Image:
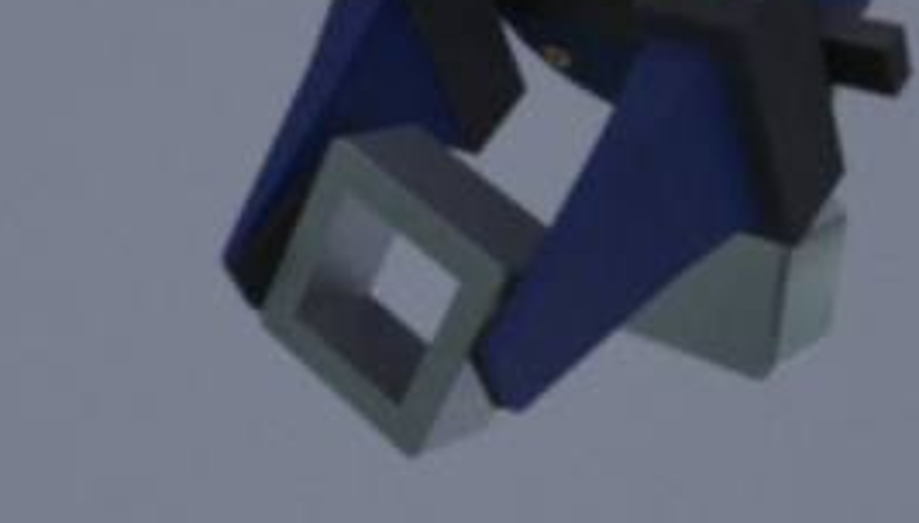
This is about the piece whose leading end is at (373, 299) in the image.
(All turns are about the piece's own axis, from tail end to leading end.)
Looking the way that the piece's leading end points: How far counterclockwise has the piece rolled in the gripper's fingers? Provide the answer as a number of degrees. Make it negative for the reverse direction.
+20
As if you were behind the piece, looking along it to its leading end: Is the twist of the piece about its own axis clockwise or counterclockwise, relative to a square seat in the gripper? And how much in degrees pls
Counterclockwise, 20 degrees
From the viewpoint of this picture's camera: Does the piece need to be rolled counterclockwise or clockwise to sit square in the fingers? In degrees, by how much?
Counterclockwise, 20 degrees
